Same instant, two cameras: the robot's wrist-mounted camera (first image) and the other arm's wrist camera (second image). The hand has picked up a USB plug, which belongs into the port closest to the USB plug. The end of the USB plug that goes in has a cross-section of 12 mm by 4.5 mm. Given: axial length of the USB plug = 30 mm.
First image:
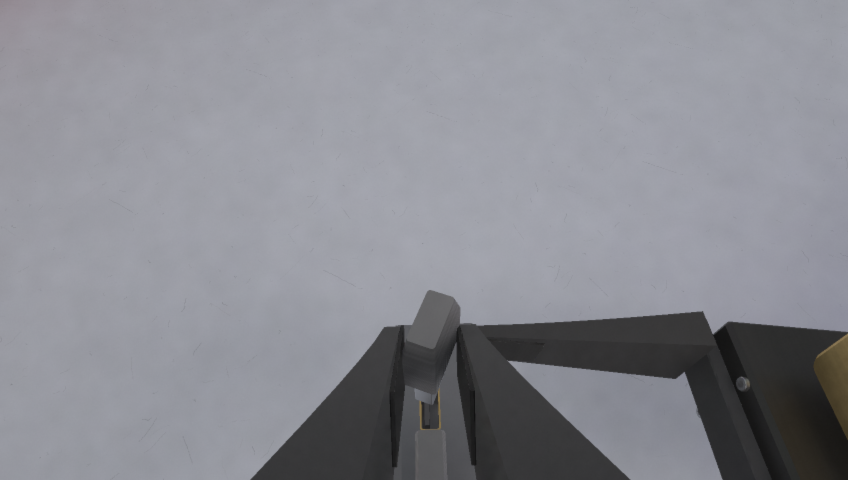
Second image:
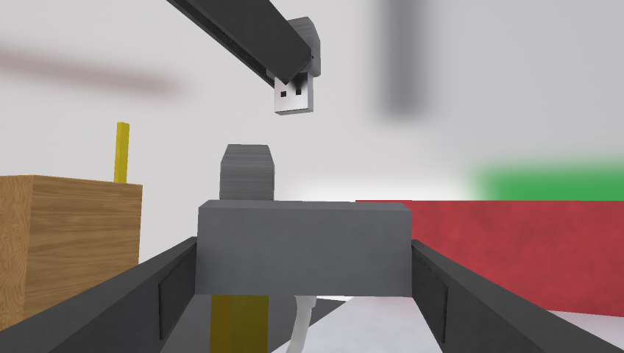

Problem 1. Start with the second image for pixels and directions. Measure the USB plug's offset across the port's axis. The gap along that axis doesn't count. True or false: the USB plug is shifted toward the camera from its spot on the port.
True
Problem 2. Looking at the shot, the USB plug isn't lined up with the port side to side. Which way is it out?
Left
